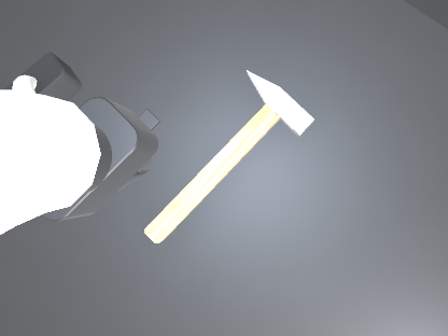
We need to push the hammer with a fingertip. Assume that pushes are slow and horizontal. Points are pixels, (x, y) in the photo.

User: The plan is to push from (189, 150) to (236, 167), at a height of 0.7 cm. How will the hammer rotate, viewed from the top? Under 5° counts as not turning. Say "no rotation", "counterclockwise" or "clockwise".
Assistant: counterclockwise
